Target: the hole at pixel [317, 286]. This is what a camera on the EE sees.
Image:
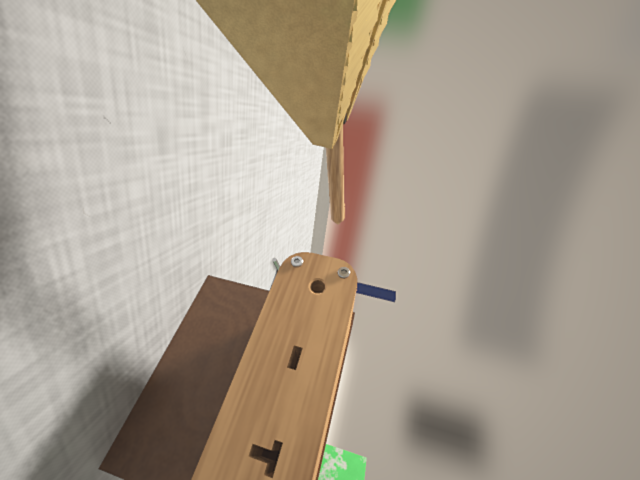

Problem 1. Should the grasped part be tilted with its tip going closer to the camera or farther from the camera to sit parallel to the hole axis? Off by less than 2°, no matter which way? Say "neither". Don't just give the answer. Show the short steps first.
If it were straight, the grasped part would be seen about 39° from end-on
It's seen about 39° from end-on
Its back end leans 39 - 39 = 0°
=> neither

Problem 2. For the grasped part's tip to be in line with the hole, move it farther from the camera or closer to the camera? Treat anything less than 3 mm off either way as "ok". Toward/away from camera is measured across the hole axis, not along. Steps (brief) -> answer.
Tip at (337, 222), hole at (317, 286)
Gap along the axis ≈ 7.6 mm
Pushed straight in, it lands at (337, 234)
Its miss has a component of 50.9 px farther from the camera
Scale that way ≈ 2.34 px/mm
Offset = 50.9 / 2.34 = 21.8 mm
=> Closer

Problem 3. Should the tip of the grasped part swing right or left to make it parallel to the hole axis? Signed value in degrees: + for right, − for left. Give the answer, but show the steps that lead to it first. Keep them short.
Tip at (337, 222)
30 mm back along its center line: (334, 155)
If it were straight, that would be at (340, 155)
The difference has a component of 5.8 px left
At about 3.55 px/mm, that's 5.8 / 3.55 = 1.6 mm
Its back end leans asin(1.6 / 30) = 3° that way, so its tip points right
=> -3
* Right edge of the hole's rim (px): (325, 286)
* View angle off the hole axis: 27°
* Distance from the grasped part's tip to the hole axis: 22.9 mm
